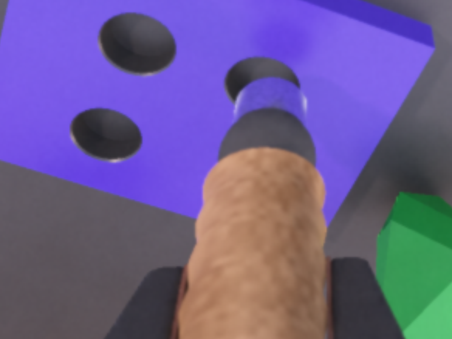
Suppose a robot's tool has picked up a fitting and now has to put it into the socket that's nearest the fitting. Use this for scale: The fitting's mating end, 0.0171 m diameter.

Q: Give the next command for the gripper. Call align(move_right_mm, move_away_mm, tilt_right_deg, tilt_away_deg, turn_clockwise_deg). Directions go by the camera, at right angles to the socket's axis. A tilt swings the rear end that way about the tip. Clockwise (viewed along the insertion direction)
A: align(-3.2, 5.8, -3, 2, 0)
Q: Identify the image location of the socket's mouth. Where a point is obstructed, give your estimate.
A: (262, 87)
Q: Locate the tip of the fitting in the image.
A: (271, 104)
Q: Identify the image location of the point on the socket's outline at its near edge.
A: (267, 58)
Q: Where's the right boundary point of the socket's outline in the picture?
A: (297, 93)
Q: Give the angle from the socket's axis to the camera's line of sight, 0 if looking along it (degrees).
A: 42 deg
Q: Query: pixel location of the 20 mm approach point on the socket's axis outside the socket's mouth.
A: (250, 145)
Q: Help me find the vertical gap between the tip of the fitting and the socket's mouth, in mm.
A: 12 mm
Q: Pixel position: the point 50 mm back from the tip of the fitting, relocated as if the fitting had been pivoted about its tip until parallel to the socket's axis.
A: (236, 310)
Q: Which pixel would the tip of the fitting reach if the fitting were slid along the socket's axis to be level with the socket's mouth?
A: (277, 72)
